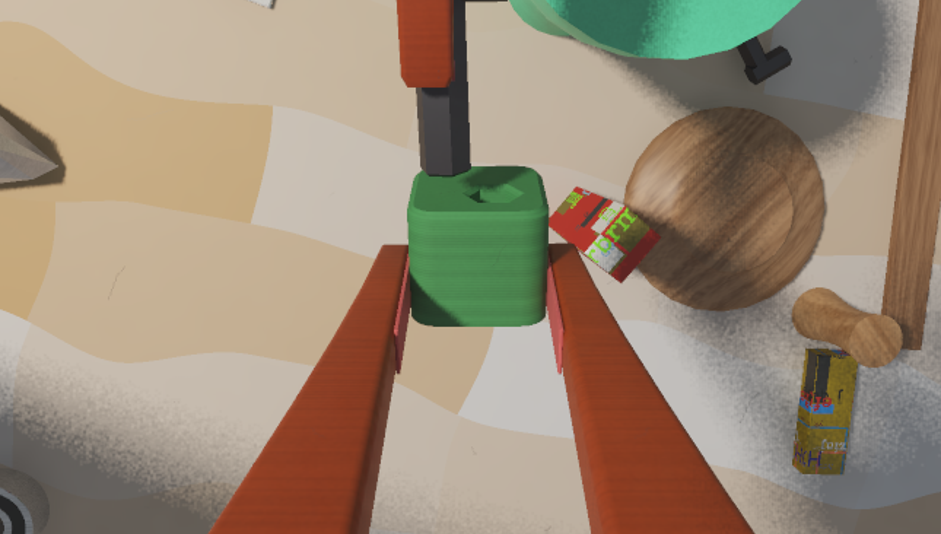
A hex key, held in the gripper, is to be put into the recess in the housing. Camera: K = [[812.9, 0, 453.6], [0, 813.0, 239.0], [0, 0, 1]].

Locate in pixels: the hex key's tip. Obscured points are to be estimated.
(445, 171)

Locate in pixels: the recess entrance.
(493, 193)

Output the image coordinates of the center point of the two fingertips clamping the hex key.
(430, 74)

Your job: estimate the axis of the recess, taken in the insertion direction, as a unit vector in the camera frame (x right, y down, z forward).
[0.02, 0.92, 0.39]

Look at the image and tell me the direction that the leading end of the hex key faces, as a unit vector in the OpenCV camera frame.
[0.04, 0.93, 0.37]

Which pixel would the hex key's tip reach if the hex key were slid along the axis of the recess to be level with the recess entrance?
(446, 202)

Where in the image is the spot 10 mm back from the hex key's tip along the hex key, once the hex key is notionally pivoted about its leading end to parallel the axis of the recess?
(444, 115)

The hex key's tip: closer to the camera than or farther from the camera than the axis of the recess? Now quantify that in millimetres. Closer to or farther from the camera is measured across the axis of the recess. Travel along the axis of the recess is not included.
closer, 4.4 mm

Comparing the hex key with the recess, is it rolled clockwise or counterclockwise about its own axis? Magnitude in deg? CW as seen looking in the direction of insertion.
clockwise, 13.2 deg

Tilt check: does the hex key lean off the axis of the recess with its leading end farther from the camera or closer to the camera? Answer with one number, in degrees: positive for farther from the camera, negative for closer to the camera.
-1.7
